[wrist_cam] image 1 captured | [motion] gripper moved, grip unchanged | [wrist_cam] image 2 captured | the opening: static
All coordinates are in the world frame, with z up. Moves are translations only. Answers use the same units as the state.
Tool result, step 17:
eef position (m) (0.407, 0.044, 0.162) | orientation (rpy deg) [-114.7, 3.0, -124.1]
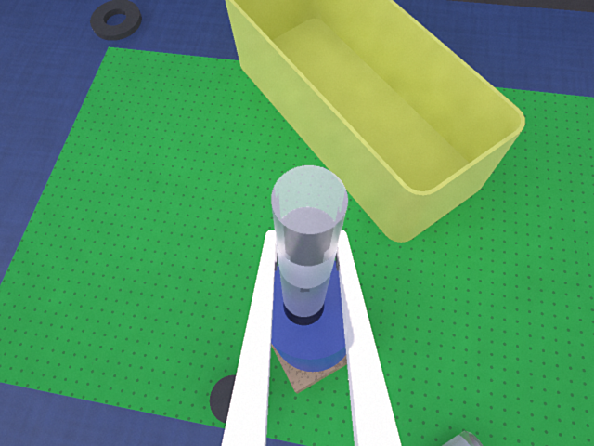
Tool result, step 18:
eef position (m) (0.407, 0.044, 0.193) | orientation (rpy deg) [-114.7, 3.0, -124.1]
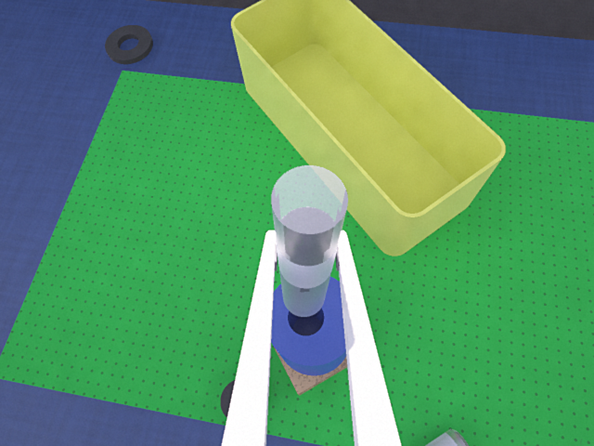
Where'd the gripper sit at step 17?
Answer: (0.407, 0.044, 0.162)

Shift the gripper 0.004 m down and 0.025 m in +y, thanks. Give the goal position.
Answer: (0.407, 0.069, 0.189)
